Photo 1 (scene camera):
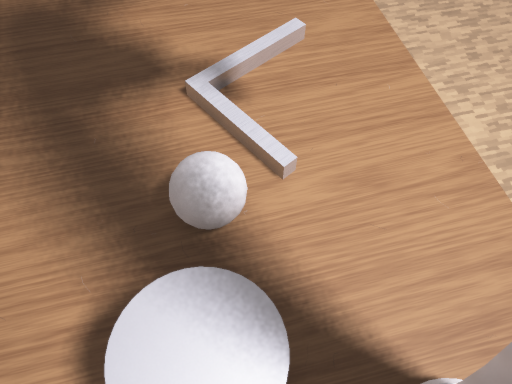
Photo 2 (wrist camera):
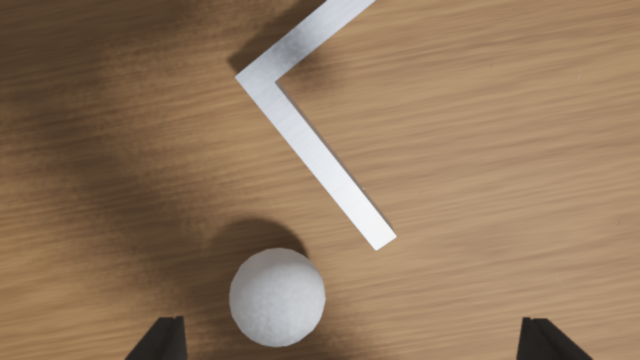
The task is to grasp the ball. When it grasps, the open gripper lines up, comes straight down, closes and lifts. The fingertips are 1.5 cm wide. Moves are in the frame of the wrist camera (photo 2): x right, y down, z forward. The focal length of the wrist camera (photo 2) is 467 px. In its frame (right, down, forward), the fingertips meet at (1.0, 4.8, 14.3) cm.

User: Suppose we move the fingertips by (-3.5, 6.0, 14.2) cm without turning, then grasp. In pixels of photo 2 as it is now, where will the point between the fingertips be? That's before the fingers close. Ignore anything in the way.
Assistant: (279, 357)

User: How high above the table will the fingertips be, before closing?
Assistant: 3.4 cm

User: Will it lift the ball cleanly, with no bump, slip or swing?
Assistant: No.

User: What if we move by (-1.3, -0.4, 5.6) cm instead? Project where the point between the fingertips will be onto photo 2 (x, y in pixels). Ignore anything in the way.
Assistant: (312, 283)

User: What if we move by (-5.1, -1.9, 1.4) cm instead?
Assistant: (197, 267)

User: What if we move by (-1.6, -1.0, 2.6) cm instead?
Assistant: (303, 284)
